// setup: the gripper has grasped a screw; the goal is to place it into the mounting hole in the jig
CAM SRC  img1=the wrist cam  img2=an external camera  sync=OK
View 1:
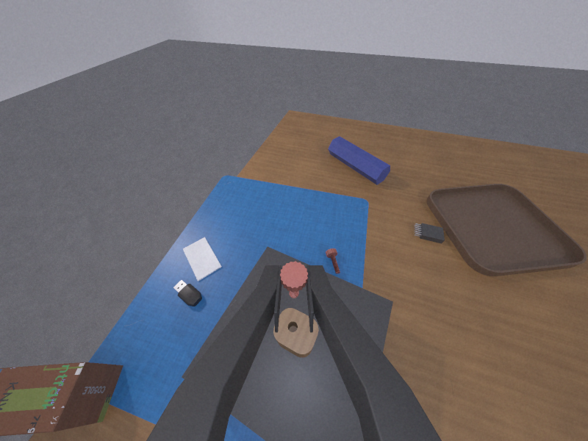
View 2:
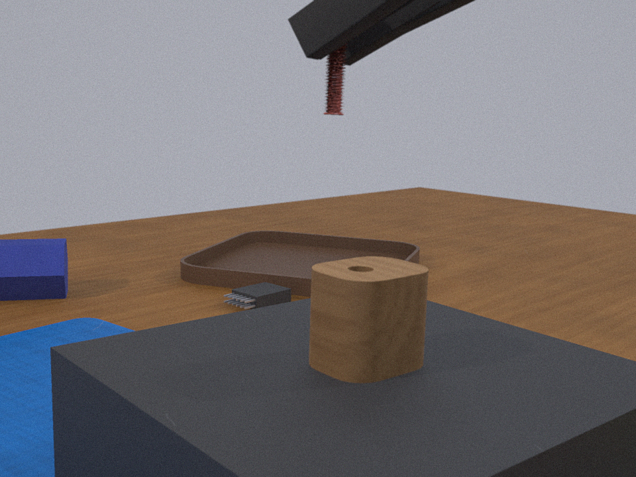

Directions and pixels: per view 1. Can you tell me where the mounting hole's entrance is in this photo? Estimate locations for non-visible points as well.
(292, 326)
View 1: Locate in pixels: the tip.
(294, 293)
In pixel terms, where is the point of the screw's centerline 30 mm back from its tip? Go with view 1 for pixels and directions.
(294, 274)
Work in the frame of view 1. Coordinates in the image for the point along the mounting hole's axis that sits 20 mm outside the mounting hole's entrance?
(291, 320)
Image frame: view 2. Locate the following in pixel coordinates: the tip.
(333, 114)
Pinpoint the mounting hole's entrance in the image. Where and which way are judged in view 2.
(360, 268)
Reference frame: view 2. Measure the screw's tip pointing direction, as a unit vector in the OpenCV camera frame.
[-0.04, 0.99, 0.17]
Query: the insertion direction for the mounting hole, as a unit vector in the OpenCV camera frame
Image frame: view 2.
[-0.03, 0.98, 0.18]
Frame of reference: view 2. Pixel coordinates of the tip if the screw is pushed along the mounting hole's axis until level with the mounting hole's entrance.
(328, 263)
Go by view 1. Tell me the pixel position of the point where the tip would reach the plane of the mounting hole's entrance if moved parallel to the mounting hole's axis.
(295, 311)
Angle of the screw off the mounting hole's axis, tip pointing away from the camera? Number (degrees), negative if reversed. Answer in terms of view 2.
-1
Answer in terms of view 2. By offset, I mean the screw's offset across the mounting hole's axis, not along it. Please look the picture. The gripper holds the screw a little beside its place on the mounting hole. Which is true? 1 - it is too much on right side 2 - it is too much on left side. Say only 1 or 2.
2
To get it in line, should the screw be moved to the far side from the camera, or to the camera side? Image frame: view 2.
To the camera side, 5.7 mm.
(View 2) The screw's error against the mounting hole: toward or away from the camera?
Away
